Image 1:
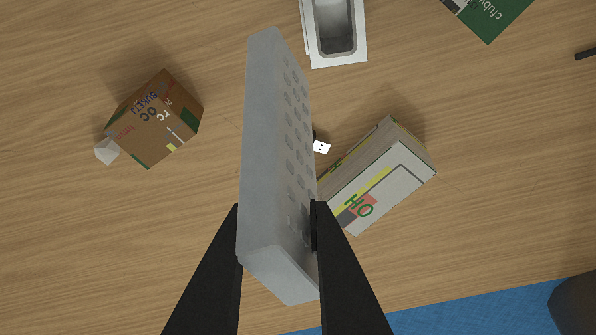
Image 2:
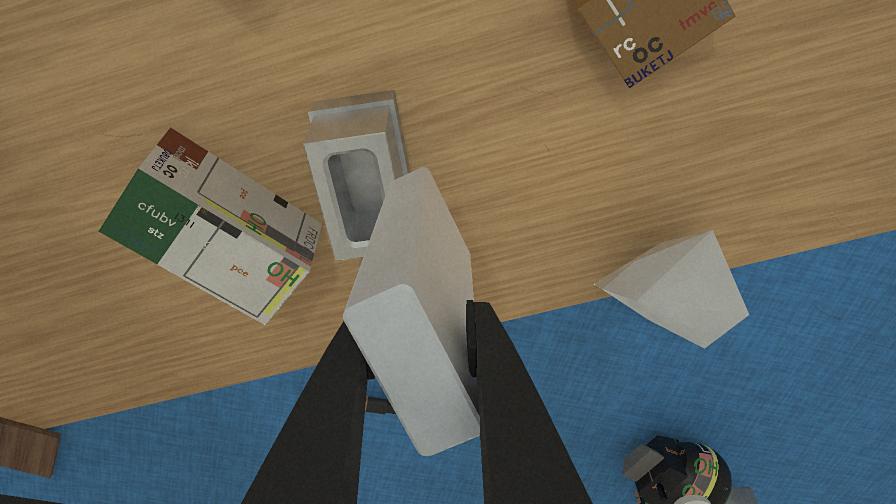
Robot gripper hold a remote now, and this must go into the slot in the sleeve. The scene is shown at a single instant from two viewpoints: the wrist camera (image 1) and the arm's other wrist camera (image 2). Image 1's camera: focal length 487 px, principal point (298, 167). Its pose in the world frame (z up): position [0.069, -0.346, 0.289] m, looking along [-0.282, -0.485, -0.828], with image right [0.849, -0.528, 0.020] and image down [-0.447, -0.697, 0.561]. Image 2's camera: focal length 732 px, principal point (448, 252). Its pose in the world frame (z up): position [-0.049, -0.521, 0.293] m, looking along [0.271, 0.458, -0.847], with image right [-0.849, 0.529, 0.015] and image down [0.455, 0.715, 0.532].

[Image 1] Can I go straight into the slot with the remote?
Not yet. Tilt the remote's rear end 14.1 deg closer to the camera, pivoting on its leading end. Roll it 16.9 deg clockwise, as seen from its rear end. Shift the remote 29 mm right and 6 mm closer to the camera. Then guide it straight in.
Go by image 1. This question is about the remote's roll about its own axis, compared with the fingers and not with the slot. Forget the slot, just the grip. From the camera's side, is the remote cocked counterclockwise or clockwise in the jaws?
counterclockwise
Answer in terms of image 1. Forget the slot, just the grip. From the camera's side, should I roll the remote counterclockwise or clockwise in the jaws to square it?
clockwise
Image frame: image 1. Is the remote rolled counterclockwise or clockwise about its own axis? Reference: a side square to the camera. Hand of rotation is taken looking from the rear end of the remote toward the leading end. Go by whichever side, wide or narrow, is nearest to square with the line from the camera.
counterclockwise
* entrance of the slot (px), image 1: (334, 18)
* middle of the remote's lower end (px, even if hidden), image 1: (279, 60)
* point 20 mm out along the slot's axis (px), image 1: (337, 30)
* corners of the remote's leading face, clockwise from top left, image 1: (248, 37), (275, 25), (307, 82), (282, 92)
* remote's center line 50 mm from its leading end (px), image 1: (280, 135)
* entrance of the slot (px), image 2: (358, 200)
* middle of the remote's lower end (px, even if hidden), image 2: (430, 220)
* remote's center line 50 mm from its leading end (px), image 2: (425, 268)
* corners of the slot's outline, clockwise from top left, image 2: (325, 158), (370, 151), (390, 239), (347, 245)
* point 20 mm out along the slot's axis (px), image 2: (354, 225)
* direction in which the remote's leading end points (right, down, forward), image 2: [0.00, -0.31, 0.95]
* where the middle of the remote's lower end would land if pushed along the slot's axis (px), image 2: (430, 177)
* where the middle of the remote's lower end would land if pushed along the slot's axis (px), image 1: (279, 36)
